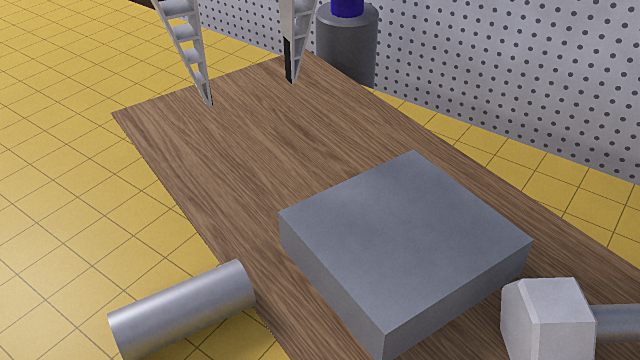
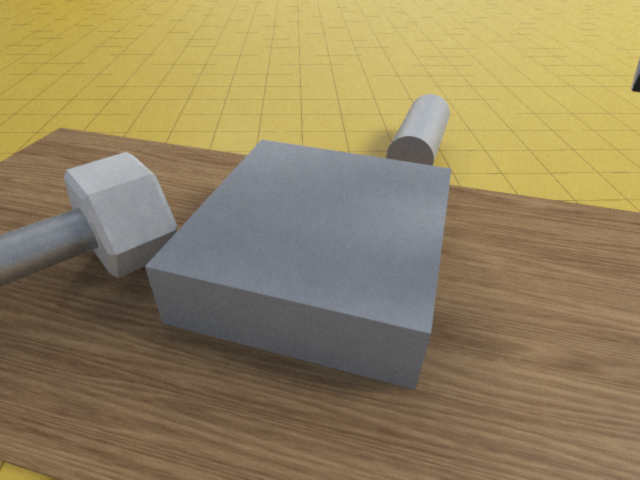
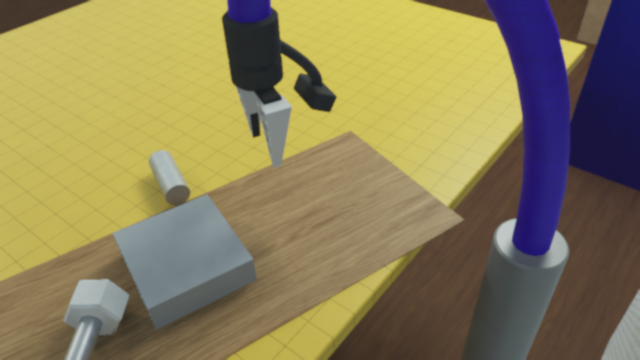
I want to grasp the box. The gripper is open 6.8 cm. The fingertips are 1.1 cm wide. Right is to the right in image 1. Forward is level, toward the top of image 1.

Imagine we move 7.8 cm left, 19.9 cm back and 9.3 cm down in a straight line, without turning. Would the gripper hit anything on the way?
Yes
